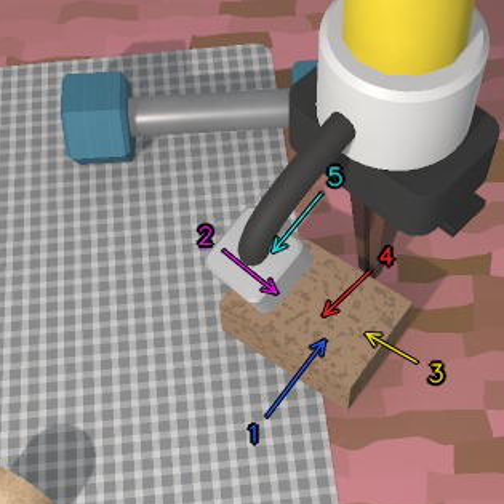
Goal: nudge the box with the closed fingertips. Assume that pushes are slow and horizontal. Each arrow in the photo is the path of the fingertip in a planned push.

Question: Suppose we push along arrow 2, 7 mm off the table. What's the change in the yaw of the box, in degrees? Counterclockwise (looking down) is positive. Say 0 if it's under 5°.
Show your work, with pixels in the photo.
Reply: The push goes from (223, 250) to (276, 292).
In the photo, it goes mostly right.
The center of mass is at (314, 316). Projected to the push's height, it's at (314, 323).
The push's line passes through the center of mass.
Pushing right, through the center of mass, slides it with almost no turn.
Answer: 0
